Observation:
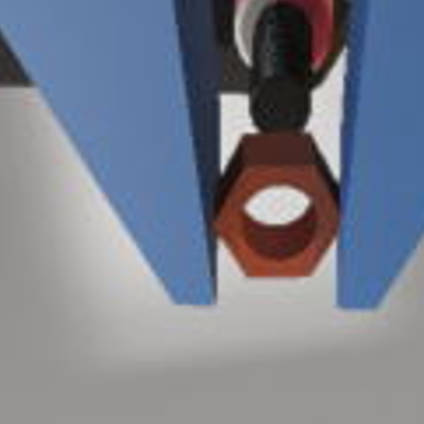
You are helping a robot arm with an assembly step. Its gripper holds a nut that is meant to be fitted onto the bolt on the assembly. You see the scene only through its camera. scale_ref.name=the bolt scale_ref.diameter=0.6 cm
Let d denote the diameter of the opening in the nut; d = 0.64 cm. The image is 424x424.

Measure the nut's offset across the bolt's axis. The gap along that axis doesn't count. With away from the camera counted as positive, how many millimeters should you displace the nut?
0.6 mm
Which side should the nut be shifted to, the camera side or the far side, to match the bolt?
The far side, 0.6 mm.
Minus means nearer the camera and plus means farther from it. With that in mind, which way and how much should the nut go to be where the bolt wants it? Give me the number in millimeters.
+0.6 mm
